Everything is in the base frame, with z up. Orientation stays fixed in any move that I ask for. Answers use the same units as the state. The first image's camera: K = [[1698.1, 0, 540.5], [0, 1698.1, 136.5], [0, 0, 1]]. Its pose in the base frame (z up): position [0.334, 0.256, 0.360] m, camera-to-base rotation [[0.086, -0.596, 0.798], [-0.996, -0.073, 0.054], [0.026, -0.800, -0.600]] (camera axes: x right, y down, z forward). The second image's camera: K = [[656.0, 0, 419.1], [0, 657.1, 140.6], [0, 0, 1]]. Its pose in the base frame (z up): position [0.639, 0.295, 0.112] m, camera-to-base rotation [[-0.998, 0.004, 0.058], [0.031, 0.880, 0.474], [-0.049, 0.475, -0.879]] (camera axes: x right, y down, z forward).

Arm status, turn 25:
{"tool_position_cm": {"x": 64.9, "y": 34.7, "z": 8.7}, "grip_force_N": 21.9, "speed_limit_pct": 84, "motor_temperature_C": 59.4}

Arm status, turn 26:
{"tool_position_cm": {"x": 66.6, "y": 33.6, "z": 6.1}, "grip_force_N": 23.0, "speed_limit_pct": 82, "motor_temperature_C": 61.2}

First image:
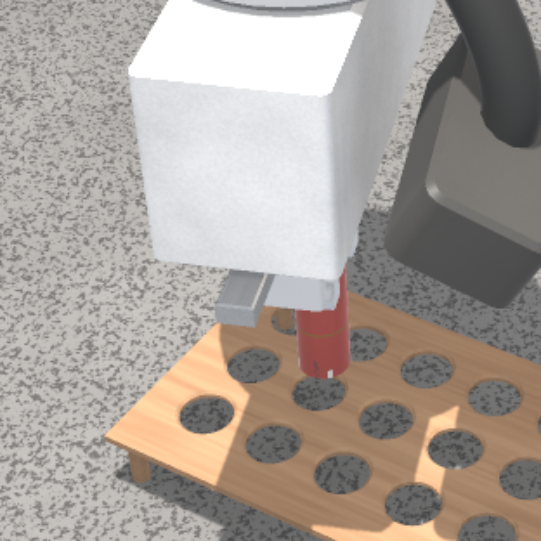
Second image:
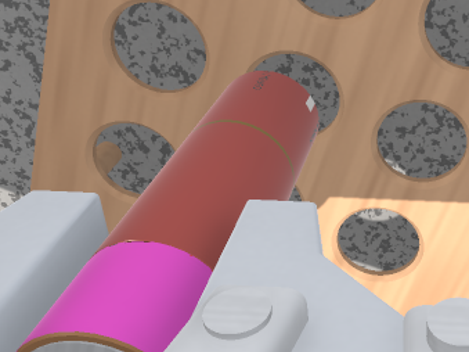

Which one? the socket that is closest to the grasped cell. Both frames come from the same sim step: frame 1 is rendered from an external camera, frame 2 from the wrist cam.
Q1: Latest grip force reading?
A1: 23.0 N

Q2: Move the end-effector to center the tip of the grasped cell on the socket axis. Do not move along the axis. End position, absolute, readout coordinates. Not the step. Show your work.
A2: Now at {"x": 66.6, "y": 33.6, "z": 6.1}
Move by {"x": -0.1, "y": 0.2, "z": 0.0}
x: 66.6 - 0.1 = 66.5
y: 33.6 + 0.2 = 33.8
z: 6.1 + 0.0 = 6.1
So: {"x": 66.5, "y": 33.8, "z": 6.1}

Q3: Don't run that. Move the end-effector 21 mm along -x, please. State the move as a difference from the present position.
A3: {"x": -2.1, "y": 0.0, "z": 0.0}

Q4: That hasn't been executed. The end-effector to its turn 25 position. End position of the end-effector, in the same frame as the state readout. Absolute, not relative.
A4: {"x": 64.9, "y": 34.7, "z": 8.7}
